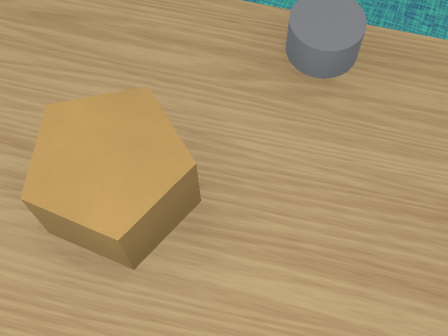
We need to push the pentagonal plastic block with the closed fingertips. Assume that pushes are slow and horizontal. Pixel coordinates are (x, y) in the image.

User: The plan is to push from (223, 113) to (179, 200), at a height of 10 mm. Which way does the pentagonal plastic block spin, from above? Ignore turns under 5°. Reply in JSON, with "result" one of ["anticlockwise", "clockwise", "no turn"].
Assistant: {"result": "clockwise"}

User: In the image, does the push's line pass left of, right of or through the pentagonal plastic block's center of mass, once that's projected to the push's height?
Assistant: Right of it

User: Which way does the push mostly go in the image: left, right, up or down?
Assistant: down
